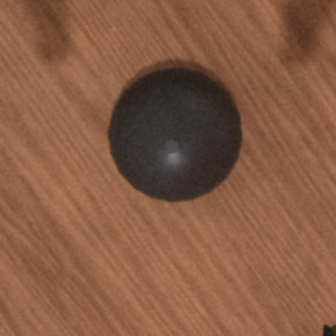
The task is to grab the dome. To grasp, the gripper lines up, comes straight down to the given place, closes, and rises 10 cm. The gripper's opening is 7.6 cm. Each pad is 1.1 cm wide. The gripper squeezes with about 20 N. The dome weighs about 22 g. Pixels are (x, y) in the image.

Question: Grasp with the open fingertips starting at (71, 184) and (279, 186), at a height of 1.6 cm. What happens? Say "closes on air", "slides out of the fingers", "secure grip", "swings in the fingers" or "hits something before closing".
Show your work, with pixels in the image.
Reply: Way in: clear.
The fingers overlap it by 0.7 cm from their tips.
They meet a corner or a slope.
That's too steep for friction to hold.
Answer: slides out of the fingers
